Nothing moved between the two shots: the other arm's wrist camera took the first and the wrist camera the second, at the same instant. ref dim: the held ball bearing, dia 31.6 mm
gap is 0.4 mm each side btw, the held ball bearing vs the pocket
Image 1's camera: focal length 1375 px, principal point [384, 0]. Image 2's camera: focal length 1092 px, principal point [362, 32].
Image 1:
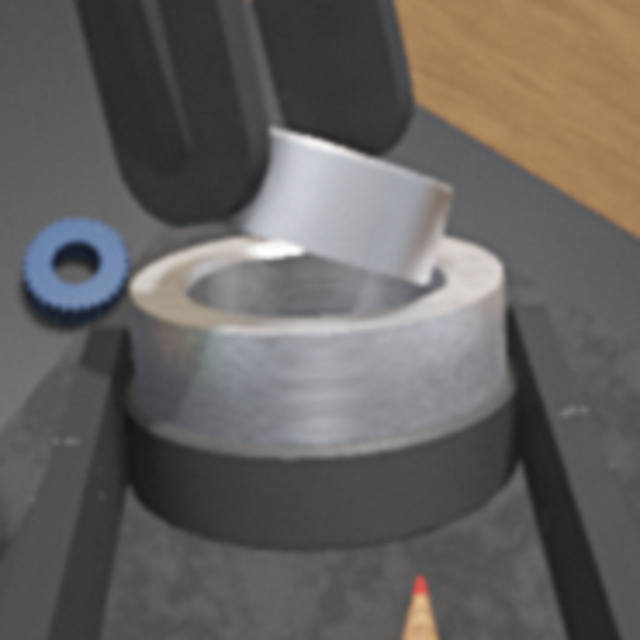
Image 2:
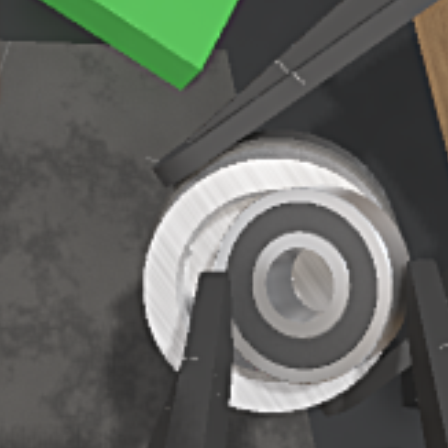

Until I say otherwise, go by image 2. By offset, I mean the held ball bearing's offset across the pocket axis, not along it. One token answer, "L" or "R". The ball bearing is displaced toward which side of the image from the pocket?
R

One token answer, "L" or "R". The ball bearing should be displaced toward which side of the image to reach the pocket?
L

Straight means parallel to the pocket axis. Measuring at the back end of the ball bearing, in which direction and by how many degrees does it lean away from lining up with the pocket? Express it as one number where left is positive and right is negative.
+22°

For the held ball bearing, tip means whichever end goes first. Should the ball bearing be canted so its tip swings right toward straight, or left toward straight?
Left

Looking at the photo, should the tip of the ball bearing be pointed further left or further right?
It should be pointed further left.

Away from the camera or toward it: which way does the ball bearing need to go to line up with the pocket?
away

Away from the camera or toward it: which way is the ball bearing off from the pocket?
toward

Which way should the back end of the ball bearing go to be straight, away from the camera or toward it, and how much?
Away from the camera, 9 degrees.

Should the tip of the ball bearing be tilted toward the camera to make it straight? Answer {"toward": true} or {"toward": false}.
{"toward": true}

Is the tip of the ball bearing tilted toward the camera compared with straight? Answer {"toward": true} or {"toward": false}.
{"toward": false}
